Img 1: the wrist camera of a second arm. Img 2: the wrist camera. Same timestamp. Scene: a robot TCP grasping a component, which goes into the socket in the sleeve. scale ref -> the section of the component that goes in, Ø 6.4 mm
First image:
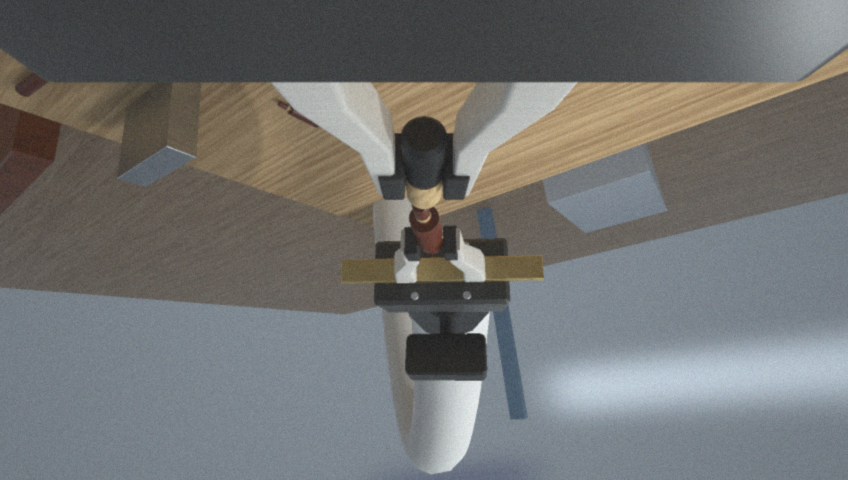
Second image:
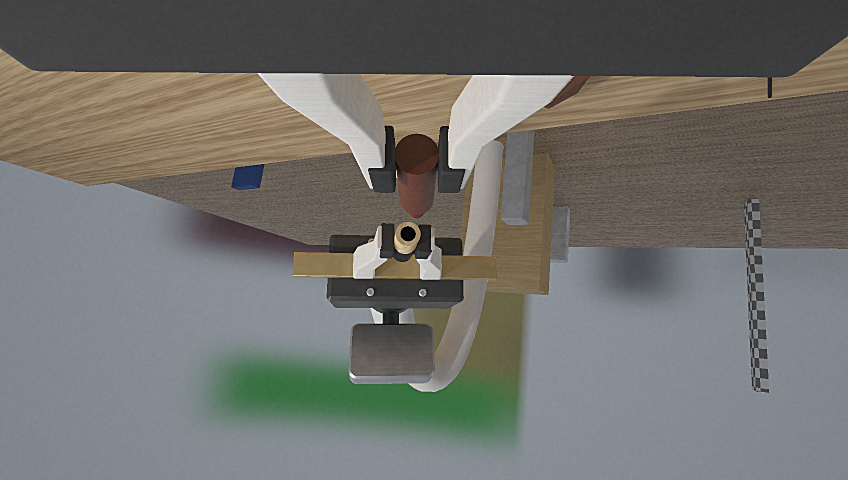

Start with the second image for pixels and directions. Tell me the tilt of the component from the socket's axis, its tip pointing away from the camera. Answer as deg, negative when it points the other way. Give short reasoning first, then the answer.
Tip at (416,211)
50 mm back along its center line: (416,160)
If it were straight, that would be at (433,158)
The difference has a component of 6.4 px nearer to the camera
At about 3.04 px/mm, that's 6.4 / 3.04 = 2.1 mm
Its back end leans asin(2.1 / 50) = 2° that way, so its tip points further from the camera
=> 2
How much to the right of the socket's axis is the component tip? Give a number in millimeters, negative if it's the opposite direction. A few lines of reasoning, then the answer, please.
Tip at (416,211), socket at (408,233)
Gap along the axis ≈ 22.4 mm
Pushed straight in, it lands at (411,226)
Its miss has a component of 1.2 px to the right
Scale that way ≈ 2.16 px/mm
Offset = 1.2 / 2.16 = 0.6 mm
=> 0.6
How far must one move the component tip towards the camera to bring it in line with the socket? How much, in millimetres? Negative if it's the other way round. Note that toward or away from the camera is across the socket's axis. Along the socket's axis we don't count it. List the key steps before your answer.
The second image: tip at (416,211), socket at (408,233)
The first image: tip at (419,204), socket at (423,192)
Let g be the gap along the axis, d the offset away from the second image's camera, and s the offset to the right in the second image
s ≈ 0.6 mm
In the second image it looks 9.9 mm out along the axis: 0.28 g + 0.96 d - 0.01 s = 9.9
In the first image it looks 4.7 mm out along the axis: 0.36 g - 0.89 d + 0.27 s = 4.7
Solving: g = 22.1 mm, d = 3.9 mm
=> 3.9
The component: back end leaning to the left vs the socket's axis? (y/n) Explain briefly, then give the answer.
Tip at (416,211)
50 mm back along its center line: (416,160)
If it were straight, that would be at (433,158)
The difference has a component of 15.8 px to the left
At about 3.34 px/mm, that's 15.8 / 3.34 = 4.7 mm
Its back end leans asin(4.7 / 50) = 5° that way, so its tip points to the right
=> Yes
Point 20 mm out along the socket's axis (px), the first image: (423,211)
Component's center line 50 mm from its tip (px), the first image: (430,239)
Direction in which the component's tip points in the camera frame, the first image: [-0.10, -0.27, -0.96]
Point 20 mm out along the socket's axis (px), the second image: (412,221)
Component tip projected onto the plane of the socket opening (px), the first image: (418,182)
